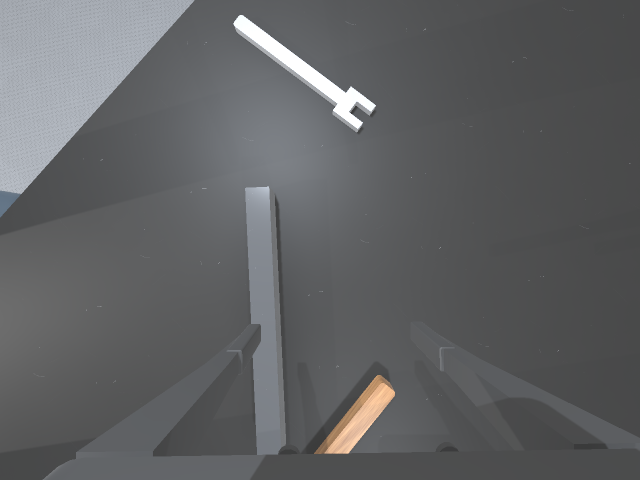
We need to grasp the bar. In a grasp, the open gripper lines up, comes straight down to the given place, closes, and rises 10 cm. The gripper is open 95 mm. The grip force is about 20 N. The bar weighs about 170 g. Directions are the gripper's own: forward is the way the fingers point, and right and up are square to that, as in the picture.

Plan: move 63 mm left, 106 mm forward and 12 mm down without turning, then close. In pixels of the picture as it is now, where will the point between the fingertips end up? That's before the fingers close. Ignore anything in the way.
[268, 309]

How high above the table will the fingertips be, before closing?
7 mm

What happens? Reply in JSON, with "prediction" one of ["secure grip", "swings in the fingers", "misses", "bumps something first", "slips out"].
{"prediction": "secure grip"}
